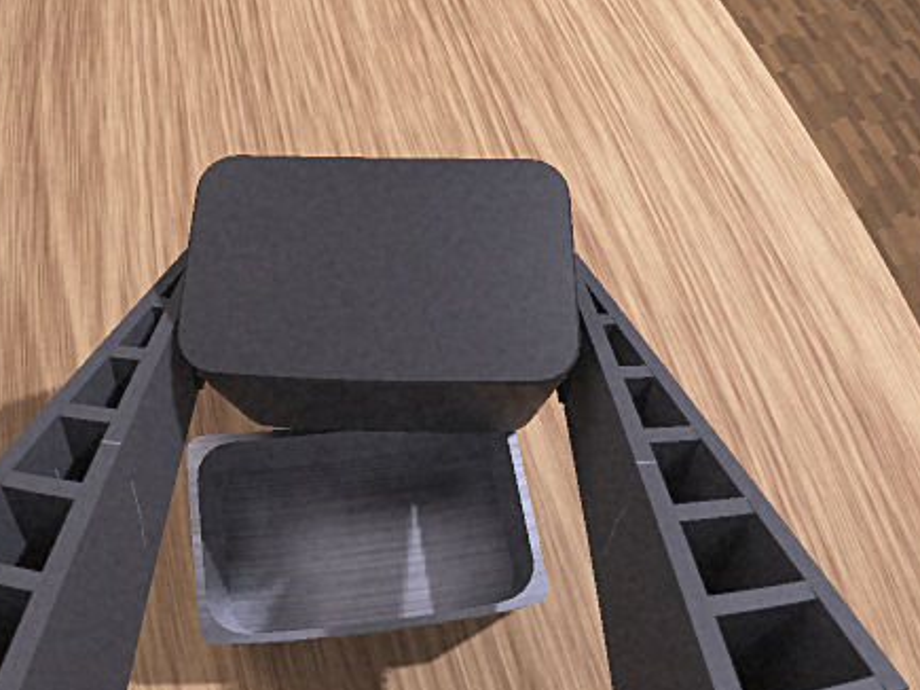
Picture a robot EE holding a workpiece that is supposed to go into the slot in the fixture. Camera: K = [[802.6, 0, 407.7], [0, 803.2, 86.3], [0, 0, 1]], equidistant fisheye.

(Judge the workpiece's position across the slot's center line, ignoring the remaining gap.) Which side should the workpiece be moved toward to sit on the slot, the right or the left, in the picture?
left
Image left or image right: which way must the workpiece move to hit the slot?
Image left
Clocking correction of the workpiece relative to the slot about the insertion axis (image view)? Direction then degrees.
CCW 10 deg
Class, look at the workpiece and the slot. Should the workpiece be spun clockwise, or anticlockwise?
anticlockwise
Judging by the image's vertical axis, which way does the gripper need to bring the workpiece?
Down
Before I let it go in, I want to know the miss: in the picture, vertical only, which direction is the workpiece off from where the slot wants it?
Up
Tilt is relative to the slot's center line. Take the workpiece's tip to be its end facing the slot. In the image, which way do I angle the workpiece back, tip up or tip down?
Tip down
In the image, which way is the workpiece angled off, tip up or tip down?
Tip up
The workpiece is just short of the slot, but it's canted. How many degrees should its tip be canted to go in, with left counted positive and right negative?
+2°
